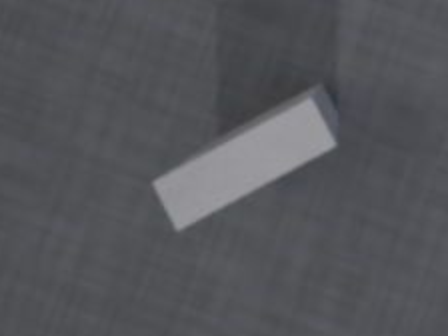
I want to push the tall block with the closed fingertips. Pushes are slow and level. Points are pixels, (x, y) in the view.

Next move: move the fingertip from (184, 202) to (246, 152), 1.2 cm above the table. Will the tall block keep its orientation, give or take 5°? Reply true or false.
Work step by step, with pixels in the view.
In the view, it goes mostly right.
The center of mass is at (264, 141). Projected to the push's height, it's at (274, 130).
The push's line passes through the center of mass.
Pushing right, through the center of mass, slides it with almost no turn.
Answer: true
